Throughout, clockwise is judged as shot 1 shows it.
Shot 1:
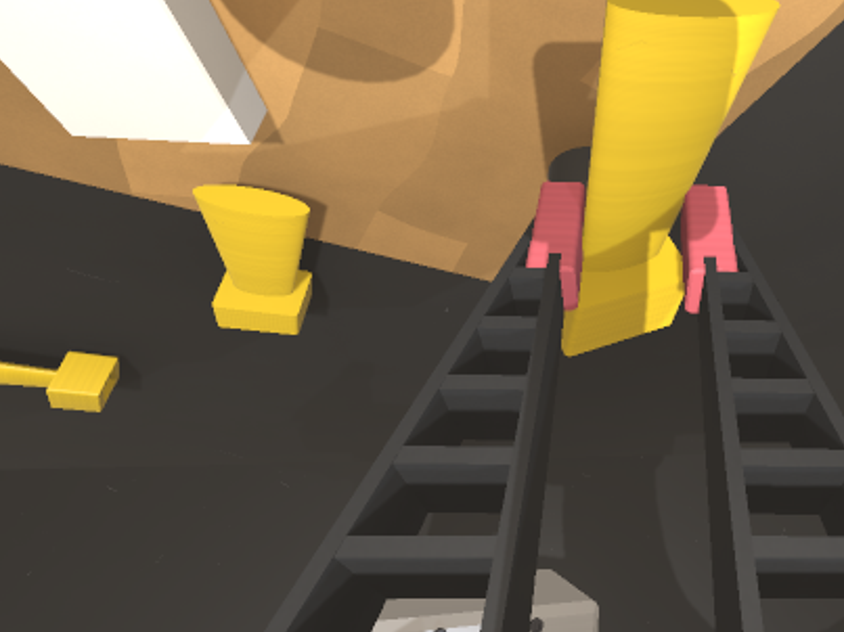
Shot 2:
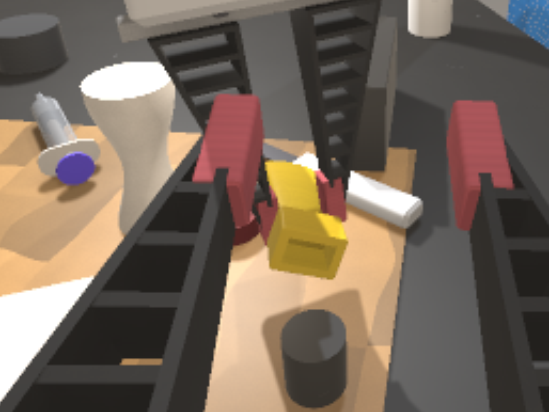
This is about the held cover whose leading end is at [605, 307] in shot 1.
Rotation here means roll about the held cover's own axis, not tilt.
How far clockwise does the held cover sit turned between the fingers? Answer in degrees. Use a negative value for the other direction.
-27
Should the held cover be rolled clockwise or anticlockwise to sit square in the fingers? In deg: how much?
clockwise, 27°
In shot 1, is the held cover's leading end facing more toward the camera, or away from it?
away
